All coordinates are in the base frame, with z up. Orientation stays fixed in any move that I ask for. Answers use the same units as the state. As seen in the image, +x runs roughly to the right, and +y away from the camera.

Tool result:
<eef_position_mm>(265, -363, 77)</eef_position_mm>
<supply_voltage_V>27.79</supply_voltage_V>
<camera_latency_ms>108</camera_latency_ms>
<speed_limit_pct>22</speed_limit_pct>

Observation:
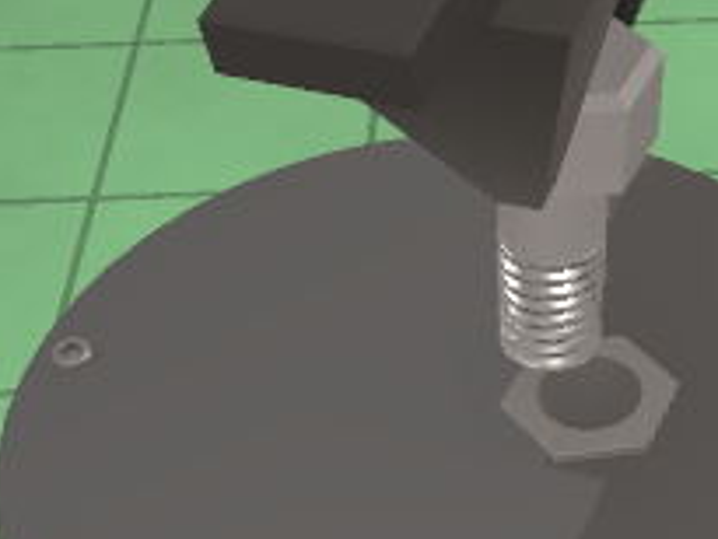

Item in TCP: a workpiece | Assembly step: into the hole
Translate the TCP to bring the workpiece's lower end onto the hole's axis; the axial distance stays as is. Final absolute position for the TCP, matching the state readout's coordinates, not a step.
(271, -365, 77)
